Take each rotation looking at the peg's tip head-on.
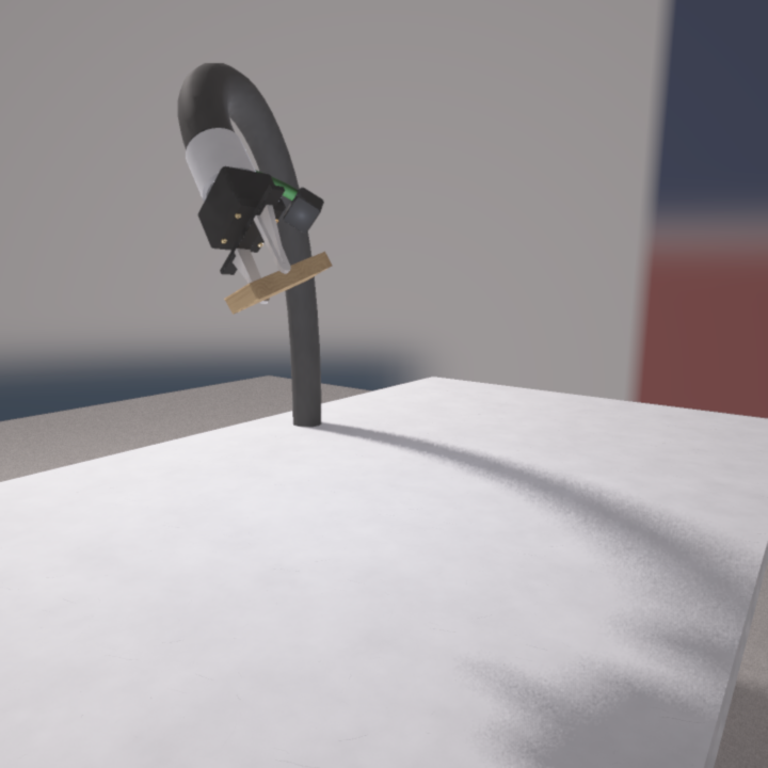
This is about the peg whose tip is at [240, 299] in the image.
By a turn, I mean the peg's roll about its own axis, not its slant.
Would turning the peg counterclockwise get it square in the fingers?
Yes
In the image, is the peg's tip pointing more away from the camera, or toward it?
Toward
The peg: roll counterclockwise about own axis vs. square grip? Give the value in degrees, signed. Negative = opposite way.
-19
